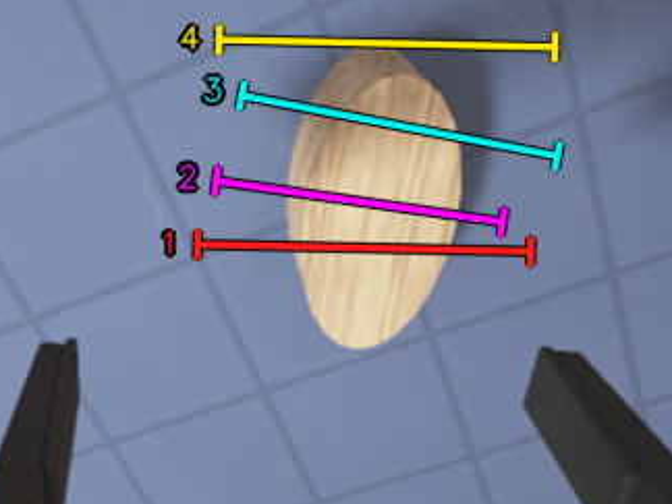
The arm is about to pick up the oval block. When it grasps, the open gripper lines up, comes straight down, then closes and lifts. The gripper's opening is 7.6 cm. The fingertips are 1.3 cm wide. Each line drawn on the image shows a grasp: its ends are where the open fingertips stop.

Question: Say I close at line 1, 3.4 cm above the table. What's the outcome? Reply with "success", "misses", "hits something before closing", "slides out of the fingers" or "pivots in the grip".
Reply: misses
